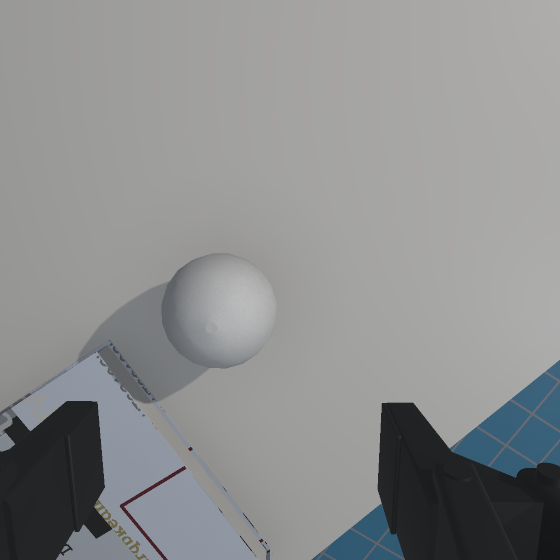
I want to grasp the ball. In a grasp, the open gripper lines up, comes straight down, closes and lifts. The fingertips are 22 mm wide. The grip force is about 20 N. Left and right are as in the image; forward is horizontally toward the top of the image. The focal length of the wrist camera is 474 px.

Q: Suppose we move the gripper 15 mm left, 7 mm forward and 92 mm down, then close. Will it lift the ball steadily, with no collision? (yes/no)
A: yes

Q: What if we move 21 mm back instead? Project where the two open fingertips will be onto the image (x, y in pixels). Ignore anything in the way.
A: (108, 523) and (375, 525)
